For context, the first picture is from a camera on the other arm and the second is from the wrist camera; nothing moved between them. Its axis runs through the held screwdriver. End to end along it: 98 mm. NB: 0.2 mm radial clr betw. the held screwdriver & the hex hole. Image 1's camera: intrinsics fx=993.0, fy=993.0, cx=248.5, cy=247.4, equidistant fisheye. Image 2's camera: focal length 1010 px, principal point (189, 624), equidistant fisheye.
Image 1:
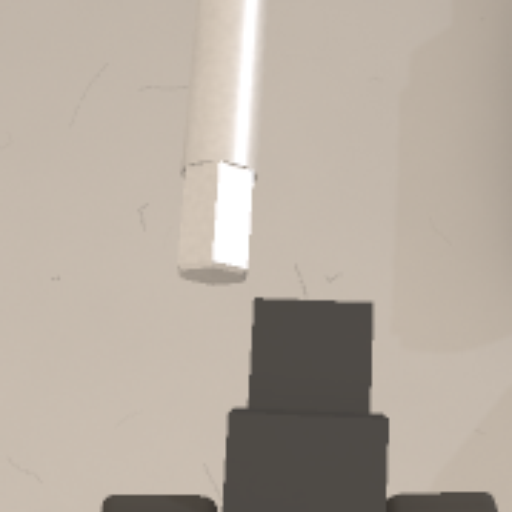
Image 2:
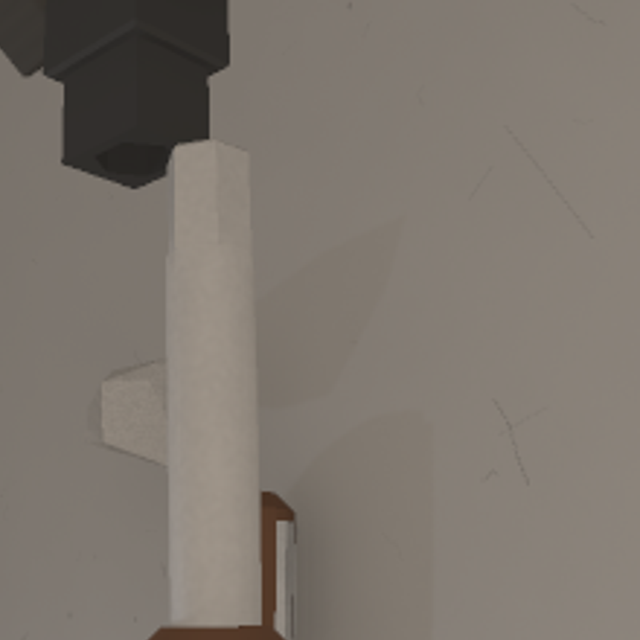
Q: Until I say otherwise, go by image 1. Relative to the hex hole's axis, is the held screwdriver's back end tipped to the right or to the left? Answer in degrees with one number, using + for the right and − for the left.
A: 0
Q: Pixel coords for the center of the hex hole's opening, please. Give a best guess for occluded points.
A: (313, 312)
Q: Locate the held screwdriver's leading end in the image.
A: (212, 276)
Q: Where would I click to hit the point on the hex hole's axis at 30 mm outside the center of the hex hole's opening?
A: (323, 24)
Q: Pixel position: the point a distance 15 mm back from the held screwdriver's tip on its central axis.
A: (222, 127)
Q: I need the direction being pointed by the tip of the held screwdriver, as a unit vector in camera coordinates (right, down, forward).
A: [-0.06, 0.95, -0.29]
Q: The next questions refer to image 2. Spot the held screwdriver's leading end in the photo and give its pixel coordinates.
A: (207, 154)
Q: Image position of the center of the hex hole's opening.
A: (135, 159)
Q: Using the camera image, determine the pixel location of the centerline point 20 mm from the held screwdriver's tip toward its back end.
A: (211, 373)
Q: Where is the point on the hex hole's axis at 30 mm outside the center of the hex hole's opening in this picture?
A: (137, 472)
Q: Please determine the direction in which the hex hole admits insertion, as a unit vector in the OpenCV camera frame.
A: [-0.02, -1.00, 0.00]
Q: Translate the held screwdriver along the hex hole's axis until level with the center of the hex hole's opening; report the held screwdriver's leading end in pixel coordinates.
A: (206, 124)
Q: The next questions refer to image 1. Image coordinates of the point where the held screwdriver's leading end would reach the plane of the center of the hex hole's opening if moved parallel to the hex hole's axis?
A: (210, 307)
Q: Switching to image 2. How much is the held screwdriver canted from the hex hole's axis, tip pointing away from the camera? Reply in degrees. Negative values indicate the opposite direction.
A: 0
